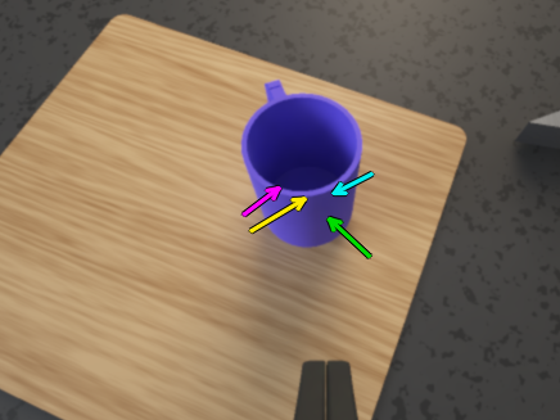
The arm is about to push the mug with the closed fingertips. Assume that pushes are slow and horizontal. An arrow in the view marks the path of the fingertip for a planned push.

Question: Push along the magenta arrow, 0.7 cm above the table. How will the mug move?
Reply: It slides, and turns clockwise by about 15° (seen from above).
